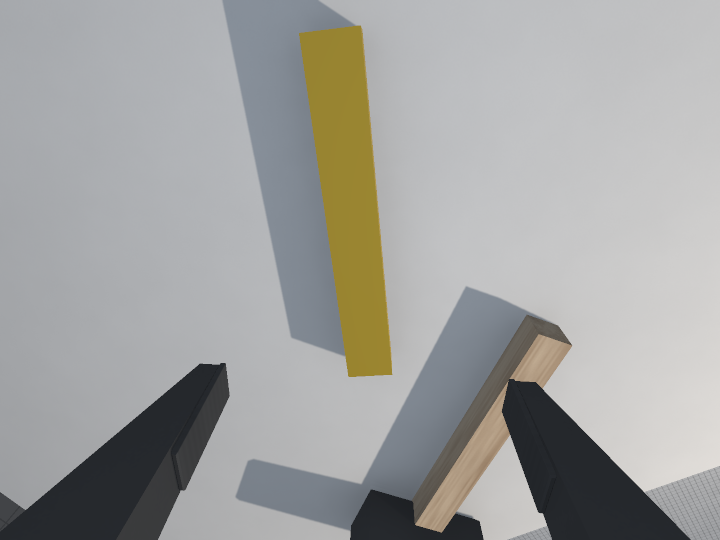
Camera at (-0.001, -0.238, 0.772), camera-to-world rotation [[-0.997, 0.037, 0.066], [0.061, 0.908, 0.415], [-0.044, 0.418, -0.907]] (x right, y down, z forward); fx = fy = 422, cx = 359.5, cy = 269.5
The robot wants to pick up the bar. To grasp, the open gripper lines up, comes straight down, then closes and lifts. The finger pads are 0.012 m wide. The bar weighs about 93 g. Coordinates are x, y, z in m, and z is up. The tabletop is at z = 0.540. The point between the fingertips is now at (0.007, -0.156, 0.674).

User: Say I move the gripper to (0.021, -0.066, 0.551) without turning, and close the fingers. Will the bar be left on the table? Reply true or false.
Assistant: false

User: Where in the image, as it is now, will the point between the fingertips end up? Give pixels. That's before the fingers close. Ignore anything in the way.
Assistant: (356, 369)

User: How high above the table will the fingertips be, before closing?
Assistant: 0.011 m
